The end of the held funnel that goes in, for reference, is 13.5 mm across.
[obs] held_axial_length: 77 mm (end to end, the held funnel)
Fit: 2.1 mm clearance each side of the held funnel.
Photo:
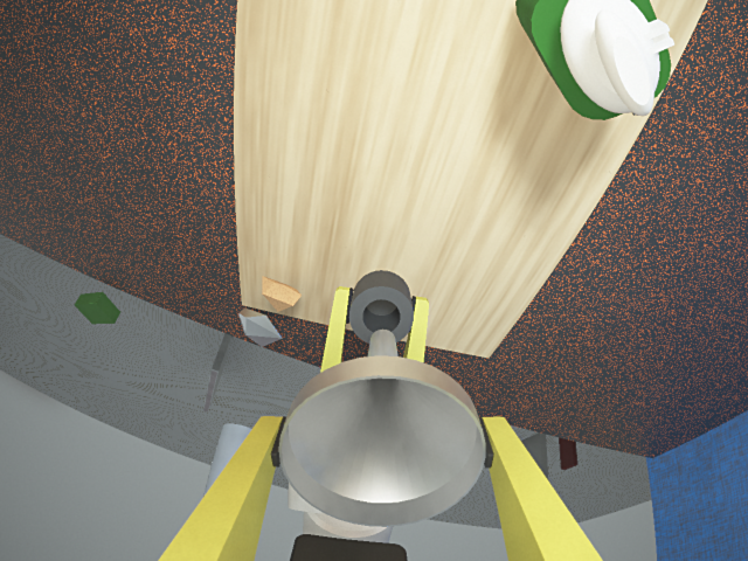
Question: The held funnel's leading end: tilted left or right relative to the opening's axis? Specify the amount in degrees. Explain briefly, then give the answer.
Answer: Leading end at (382,340)
50 mm back along its center line: (382,408)
If it were straight, that would be at (382,408)
The difference has a component of 0.0 px left
At about 3.07 px/mm, that's 0.0 / 3.07 = 0.0 mm
Its rear end leans asin(0.0 / 50) = 0° that way
Answer: 0°
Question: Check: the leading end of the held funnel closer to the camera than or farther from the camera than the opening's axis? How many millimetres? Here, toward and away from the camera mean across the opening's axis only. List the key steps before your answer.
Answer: Leading end at (382,340), opening at (381,317)
Gap along the axis ≈ 19.1 mm
Pushed straight in, it lands at (382,322)
Its miss has a component of 5.7 px farther from the camera
Scale that way ≈ 1.95 px/mm
Offset = 5.7 / 1.95 = 2.9 mm
Answer: 2.9 mm farther
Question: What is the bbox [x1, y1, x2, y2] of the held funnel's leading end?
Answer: [370, 329, 395, 351]
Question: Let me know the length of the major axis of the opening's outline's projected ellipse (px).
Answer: 38
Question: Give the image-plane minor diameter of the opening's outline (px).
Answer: 34
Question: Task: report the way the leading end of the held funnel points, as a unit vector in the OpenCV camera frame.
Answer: [0.02, -0.31, 0.95]
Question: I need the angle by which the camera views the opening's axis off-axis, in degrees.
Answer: 23
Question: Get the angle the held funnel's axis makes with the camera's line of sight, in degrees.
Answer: 26
